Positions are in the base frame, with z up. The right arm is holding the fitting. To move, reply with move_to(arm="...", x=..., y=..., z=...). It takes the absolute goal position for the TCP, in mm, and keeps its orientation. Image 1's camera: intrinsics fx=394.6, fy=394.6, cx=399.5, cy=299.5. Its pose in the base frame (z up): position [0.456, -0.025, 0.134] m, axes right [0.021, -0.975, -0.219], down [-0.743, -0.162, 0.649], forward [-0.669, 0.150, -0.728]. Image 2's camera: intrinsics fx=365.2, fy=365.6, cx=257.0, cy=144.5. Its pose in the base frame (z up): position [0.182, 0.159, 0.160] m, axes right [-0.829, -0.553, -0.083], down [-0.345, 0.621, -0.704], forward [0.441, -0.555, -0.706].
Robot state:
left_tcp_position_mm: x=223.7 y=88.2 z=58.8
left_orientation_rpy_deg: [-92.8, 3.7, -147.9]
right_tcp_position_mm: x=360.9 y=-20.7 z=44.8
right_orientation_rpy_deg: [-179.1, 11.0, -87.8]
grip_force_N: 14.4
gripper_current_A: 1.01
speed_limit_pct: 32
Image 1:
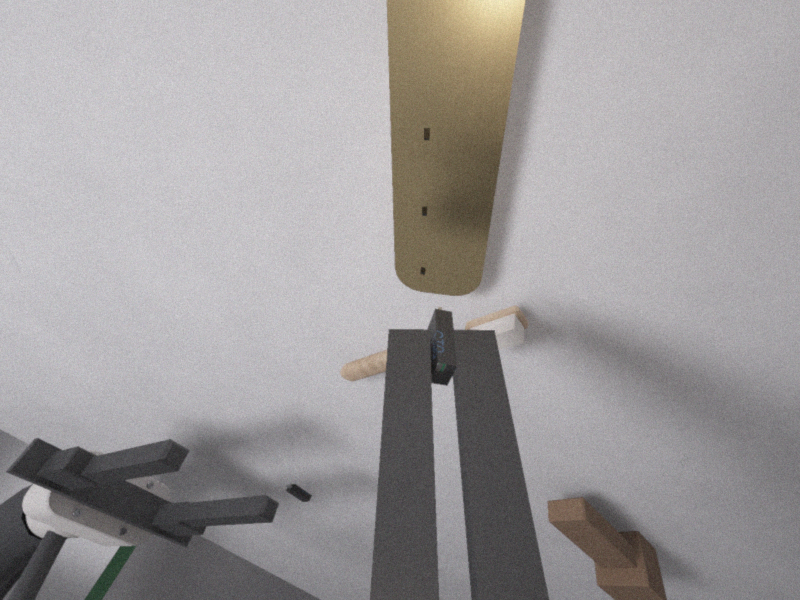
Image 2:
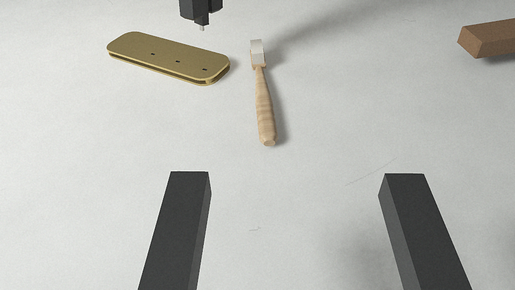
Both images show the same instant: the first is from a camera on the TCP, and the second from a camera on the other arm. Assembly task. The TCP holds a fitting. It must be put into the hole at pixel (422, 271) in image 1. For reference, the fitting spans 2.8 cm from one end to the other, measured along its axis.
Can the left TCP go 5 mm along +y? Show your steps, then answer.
Now at x=223.7 y=88.2 z=58.8
Move by x=0.0 y=5.0 z=0.0
x: 223.7 + 0.0 = 223.7
y: 88.2 + 5.0 = 93.2
z: 58.8 + 0.0 = 58.8
So: move_to(arm="left", x=223.7, y=93.2, z=58.8)
